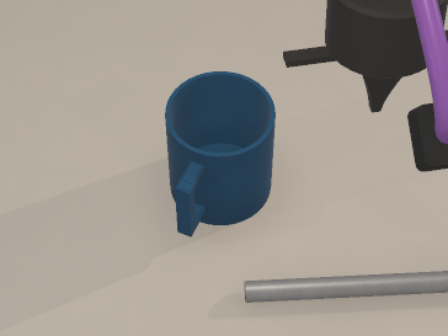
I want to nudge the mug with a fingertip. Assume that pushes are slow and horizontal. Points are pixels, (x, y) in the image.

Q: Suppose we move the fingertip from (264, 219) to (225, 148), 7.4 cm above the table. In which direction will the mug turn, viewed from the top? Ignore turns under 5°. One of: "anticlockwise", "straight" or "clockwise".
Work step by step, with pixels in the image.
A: In the image, it goes mostly up.
The center of mass is at (217, 159). Projected to the push's height, it's at (217, 133).
The push's line passes through the center of mass.
Pushing up, through the center of mass, slides it with almost no turn.
Answer: straight
